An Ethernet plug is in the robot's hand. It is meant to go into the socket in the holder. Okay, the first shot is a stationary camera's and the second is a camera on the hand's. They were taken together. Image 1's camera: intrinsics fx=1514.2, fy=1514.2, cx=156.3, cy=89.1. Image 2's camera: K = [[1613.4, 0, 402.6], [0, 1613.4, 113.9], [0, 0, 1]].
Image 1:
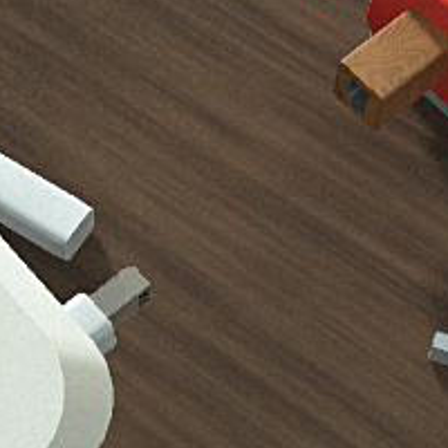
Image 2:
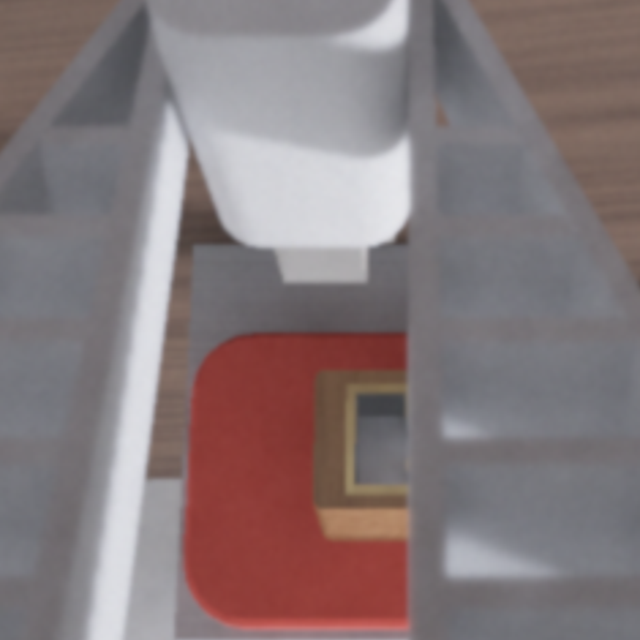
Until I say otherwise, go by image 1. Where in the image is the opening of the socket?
[357, 97]
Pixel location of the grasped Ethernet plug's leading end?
[142, 283]
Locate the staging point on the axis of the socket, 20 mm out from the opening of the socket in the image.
[305, 137]
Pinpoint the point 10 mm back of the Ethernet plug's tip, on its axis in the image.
[113, 307]
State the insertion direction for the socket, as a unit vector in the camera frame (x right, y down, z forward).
[0.76, -0.55, 0.34]
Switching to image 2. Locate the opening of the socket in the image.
[381, 438]
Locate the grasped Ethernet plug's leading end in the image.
[326, 214]
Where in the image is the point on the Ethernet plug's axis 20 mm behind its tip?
[310, 124]
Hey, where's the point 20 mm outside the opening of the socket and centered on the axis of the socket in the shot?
[379, 405]
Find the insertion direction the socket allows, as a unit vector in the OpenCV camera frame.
[0.00, 0.38, 0.93]
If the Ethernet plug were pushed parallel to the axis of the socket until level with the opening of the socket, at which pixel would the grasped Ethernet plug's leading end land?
[354, 418]
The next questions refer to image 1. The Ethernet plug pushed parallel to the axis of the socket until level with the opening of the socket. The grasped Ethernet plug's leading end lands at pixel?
[365, 110]
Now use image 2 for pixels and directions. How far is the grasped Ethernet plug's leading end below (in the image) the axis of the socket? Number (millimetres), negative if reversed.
-2.6
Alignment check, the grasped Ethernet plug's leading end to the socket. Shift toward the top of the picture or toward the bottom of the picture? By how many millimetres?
2.6 mm down
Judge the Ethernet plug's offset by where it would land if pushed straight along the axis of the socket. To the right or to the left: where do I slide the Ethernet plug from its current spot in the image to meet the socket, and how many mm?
To the right, 3.5 mm
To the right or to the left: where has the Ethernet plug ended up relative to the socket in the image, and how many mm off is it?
To the left, 3.5 mm
